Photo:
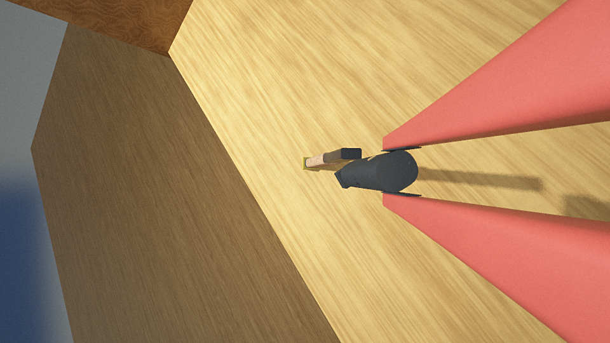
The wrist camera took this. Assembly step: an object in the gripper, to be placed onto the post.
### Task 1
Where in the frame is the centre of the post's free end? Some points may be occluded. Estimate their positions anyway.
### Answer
(351, 153)

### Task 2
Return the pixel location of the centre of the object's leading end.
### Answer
(350, 173)

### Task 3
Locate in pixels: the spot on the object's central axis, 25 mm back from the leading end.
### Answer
(360, 173)

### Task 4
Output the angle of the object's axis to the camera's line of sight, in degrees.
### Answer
16

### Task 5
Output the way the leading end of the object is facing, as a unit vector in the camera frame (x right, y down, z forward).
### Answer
[-0.13, 0.02, 0.99]

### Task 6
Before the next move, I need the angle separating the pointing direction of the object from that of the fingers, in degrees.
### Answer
4

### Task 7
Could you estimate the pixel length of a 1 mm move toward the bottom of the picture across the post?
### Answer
1.2

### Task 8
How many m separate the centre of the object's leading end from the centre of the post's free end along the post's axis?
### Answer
0.0071 m

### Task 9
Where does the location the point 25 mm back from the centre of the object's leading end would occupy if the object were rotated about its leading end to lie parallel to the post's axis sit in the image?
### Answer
(362, 173)

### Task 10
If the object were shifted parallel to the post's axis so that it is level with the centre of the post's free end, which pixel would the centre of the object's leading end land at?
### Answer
(347, 173)

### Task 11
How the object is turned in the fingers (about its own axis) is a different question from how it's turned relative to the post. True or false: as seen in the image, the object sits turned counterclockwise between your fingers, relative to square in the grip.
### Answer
True

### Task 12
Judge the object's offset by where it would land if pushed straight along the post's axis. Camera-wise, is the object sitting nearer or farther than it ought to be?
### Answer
nearer

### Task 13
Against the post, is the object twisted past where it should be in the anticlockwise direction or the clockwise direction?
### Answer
anticlockwise

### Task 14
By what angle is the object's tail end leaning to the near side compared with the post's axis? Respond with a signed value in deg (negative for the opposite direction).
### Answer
3

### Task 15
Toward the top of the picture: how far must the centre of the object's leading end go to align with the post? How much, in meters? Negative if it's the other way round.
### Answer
0.0155

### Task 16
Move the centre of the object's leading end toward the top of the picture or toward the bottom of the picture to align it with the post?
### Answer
up
